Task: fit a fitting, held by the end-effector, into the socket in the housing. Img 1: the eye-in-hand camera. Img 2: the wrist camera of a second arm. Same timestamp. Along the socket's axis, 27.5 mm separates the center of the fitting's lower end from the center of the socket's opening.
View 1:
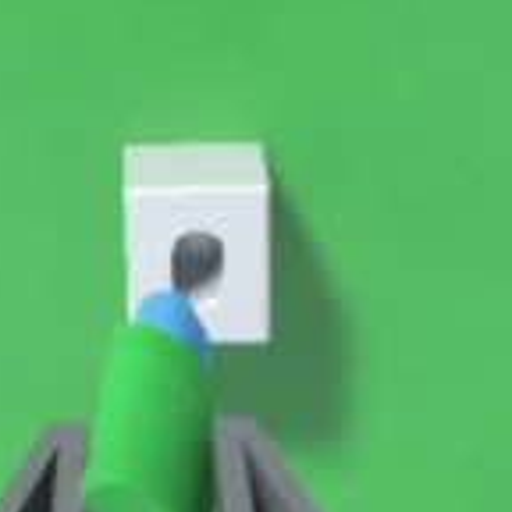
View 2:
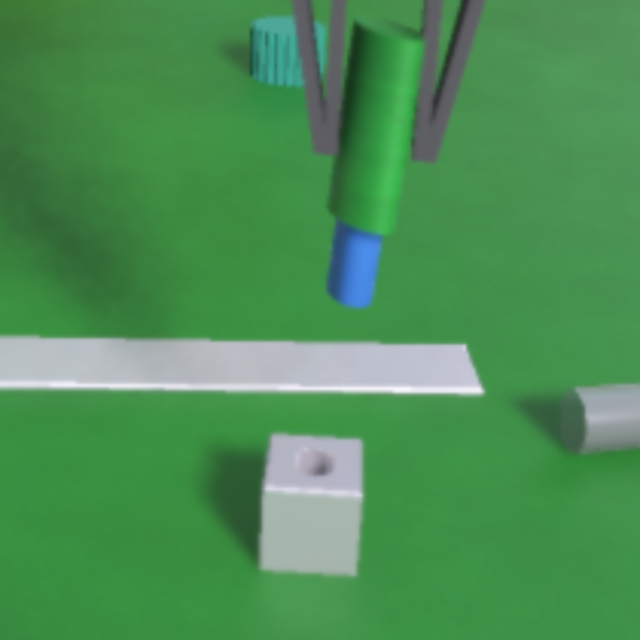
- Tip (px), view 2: (347, 297)
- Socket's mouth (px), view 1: (198, 268)
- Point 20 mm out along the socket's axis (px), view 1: (206, 354)

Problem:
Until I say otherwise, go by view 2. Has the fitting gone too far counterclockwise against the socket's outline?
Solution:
Yes
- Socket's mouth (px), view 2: (314, 462)
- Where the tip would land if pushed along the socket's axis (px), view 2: (335, 484)

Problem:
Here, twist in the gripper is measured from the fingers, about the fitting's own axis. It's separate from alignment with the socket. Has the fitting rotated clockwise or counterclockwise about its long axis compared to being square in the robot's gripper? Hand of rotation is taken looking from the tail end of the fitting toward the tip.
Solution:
Counterclockwise

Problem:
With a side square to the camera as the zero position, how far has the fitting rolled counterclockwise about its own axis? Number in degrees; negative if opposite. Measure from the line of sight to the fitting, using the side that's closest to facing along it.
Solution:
31
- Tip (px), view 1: (173, 326)

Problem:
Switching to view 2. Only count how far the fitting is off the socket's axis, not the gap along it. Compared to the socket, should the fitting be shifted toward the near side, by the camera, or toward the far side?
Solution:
Toward the far side, 5.8 mm.

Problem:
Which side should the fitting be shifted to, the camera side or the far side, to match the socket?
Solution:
The far side, 5.8 mm.
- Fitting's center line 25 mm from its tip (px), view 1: (152, 490)
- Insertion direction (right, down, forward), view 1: [-0.07, -0.46, 0.88]

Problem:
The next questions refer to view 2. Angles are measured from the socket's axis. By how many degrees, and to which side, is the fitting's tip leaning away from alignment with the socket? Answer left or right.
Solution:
5 degrees, left

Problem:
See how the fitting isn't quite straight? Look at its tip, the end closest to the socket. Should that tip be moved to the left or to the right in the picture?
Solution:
Right

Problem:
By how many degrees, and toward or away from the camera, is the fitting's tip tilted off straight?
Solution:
4 degrees, toward the camera.

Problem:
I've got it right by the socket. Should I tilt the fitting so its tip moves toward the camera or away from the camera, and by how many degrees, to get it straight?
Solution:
Tip away from the camera, 4°
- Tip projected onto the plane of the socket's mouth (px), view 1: (166, 210)
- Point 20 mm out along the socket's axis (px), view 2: (322, 330)
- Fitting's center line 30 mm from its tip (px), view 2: (385, 57)
